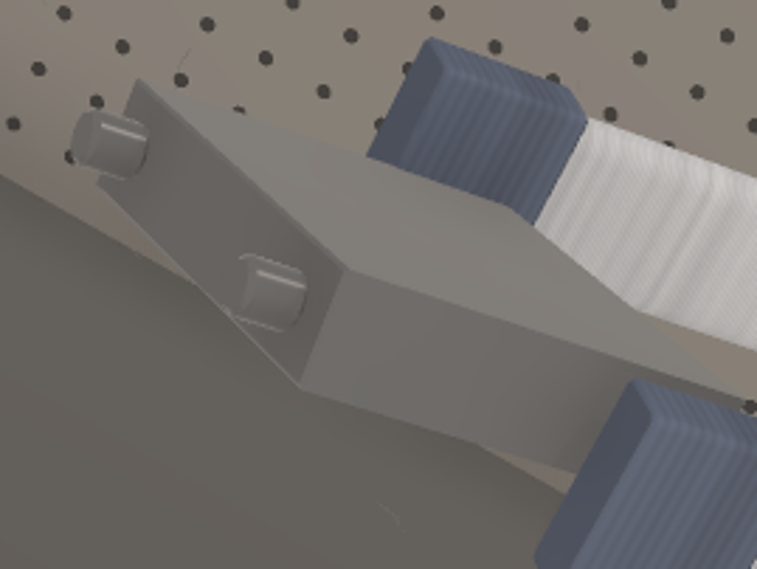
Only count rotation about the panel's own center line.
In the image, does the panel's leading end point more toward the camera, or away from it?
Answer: Toward
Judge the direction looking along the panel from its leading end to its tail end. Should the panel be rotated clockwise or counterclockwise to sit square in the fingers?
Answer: Clockwise
